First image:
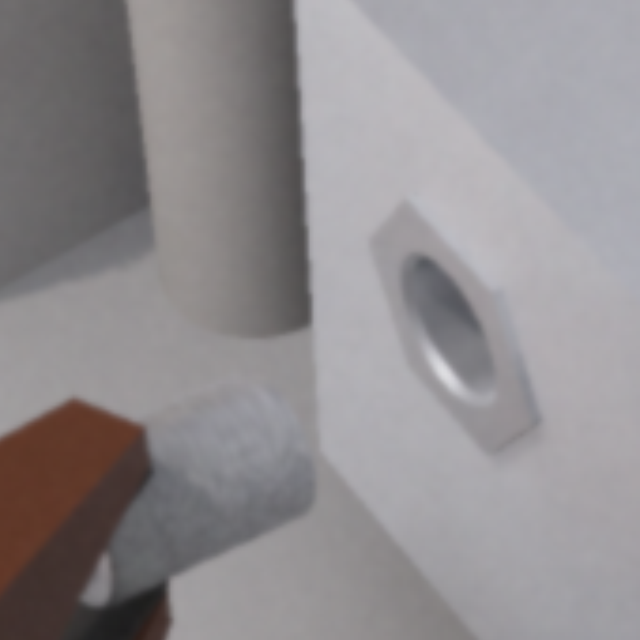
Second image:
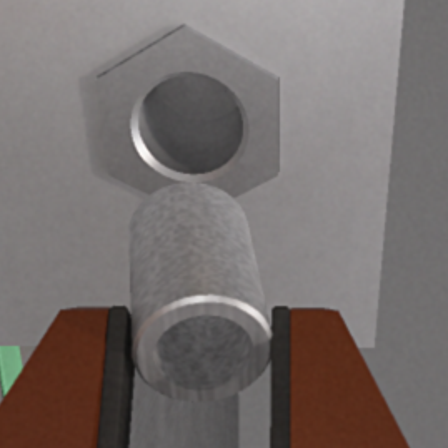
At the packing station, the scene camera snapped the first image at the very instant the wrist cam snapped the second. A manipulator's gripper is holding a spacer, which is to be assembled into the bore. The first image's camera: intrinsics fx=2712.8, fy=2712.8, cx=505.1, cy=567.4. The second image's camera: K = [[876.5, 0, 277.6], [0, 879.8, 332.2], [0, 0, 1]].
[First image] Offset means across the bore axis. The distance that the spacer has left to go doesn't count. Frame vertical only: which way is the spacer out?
Toward the bottom
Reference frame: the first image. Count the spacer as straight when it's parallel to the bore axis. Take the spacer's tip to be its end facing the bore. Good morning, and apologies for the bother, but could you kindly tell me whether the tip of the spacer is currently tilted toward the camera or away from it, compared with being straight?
Away
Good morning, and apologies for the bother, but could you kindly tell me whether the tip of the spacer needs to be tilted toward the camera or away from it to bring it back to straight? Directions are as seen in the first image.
Toward
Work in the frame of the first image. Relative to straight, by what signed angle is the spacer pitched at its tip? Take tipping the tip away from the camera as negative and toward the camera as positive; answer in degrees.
-9°
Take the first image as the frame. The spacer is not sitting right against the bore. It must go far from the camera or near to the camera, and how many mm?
Far from the camera, by 3.5 mm.
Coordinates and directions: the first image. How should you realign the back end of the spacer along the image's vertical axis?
Tilt it down
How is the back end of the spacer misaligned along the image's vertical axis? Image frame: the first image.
Tilted up
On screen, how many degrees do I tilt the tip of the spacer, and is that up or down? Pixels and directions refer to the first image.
3°, up
